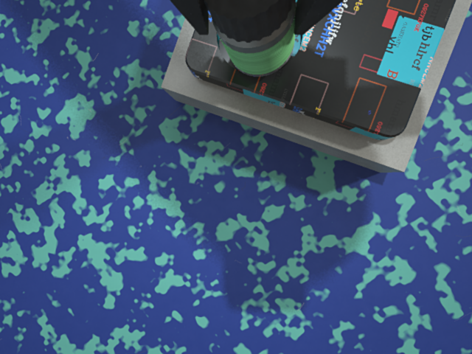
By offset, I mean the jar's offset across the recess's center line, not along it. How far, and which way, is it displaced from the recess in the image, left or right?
1 mm right
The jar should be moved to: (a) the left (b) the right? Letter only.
a
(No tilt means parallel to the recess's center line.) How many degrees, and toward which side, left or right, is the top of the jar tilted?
7.1 degrees, left
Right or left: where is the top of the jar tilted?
left
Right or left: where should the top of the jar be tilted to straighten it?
right
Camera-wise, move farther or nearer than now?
Farther
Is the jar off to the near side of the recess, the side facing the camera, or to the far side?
near
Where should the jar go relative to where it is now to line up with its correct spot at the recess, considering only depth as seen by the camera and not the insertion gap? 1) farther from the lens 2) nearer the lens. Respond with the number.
1
